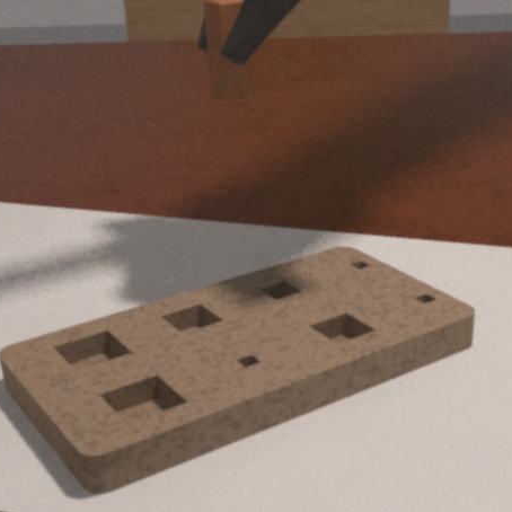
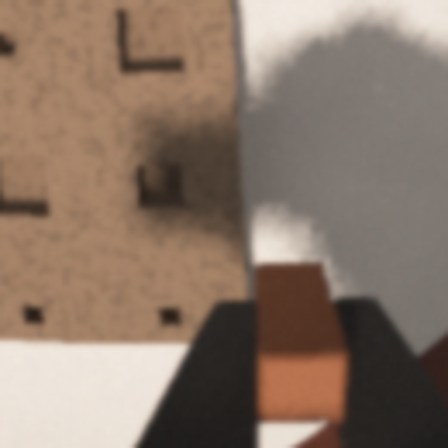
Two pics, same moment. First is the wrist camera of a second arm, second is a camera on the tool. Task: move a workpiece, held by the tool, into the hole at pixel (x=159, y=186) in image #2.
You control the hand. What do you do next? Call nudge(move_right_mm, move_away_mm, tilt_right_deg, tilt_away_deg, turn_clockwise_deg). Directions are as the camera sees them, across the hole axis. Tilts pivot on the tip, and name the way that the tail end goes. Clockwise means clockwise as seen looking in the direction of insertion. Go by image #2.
nudge(-26.9, 3.7, 0, 0, -3)

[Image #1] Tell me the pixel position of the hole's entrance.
x=280, y=290

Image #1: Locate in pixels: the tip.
x=231, y=98

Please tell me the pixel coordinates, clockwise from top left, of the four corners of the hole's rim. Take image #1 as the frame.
x=258, y=289, x=284, y=281, x=302, y=291, x=276, y=300

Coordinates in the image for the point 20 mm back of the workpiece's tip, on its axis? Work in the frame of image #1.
x=228, y=37

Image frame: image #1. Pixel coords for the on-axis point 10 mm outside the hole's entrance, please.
x=279, y=264

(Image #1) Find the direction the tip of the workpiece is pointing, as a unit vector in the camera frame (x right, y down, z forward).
[0.03, 0.88, 0.48]

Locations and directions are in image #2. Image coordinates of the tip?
x=288, y=290

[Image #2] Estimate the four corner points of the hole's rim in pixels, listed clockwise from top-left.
x=135, y=164, x=181, y=163, x=184, y=206, x=138, y=207

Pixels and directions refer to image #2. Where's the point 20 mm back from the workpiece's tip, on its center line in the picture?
x=296, y=348

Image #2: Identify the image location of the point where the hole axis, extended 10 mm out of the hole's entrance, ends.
x=155, y=198

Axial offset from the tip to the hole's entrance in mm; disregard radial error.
62.0 mm

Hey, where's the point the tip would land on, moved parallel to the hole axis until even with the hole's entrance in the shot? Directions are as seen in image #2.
x=273, y=183

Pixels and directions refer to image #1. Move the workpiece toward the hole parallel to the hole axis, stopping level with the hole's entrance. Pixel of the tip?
x=241, y=265

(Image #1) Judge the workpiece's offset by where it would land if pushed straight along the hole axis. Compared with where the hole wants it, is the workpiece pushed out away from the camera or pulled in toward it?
Pushed out

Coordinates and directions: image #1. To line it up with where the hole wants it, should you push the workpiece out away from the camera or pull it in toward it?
Pull in
